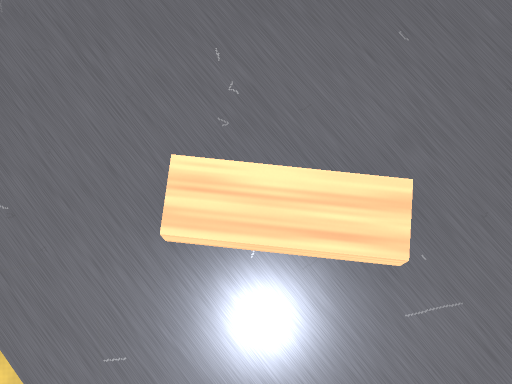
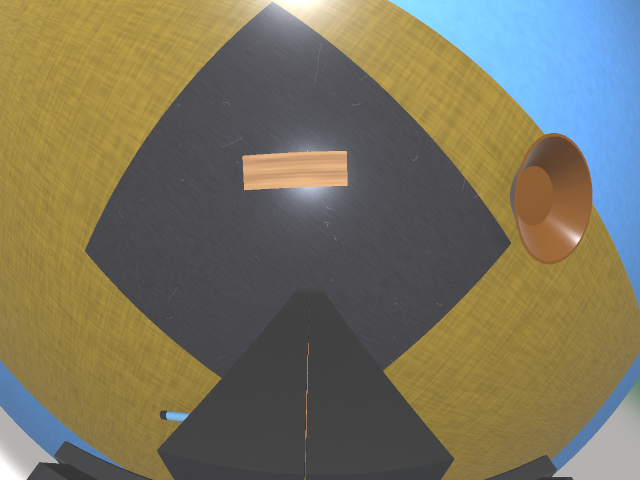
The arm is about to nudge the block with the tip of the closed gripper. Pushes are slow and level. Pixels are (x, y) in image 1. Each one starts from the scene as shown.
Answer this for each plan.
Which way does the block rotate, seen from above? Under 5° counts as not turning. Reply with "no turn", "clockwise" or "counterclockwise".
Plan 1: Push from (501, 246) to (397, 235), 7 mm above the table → no turn
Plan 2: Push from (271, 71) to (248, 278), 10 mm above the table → counterclockwise
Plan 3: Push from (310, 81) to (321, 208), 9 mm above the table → clockwise
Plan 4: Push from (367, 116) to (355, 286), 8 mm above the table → clockwise
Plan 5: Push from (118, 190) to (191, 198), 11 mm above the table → no turn
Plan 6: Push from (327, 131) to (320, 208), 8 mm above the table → clockwise
